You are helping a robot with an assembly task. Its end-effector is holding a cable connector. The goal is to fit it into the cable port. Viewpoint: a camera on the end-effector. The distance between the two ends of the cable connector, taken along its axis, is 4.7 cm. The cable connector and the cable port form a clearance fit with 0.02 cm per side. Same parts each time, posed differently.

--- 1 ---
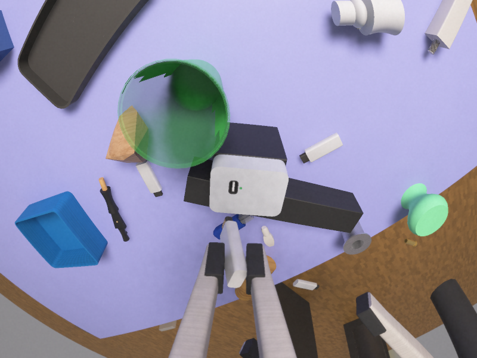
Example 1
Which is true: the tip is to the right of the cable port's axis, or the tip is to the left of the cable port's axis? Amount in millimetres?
2.9 mm left
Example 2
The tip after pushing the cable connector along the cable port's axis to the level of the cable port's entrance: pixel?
(229, 194)
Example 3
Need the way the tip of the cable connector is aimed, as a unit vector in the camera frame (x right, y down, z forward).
[-0.15, -0.51, 0.85]
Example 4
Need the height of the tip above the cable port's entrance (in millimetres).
30.5

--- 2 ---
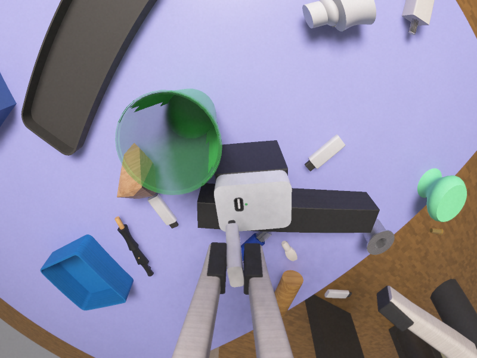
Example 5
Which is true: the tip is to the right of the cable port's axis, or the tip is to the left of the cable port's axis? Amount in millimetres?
4.1 mm left
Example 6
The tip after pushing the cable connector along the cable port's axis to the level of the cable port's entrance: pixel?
(233, 205)
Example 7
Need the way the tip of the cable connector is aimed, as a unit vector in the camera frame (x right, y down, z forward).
[-0.06, -0.40, 0.91]
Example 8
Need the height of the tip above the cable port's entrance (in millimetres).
24.9
